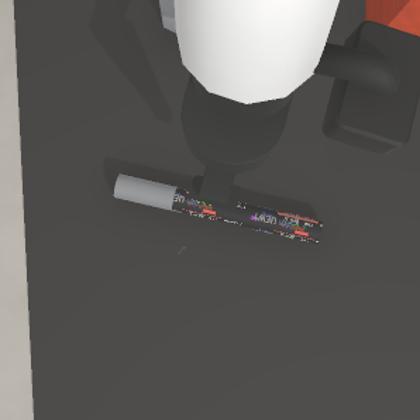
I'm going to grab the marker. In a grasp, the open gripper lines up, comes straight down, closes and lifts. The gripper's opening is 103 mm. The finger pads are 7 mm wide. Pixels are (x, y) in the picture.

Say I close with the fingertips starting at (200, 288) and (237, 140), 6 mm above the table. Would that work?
Yes.
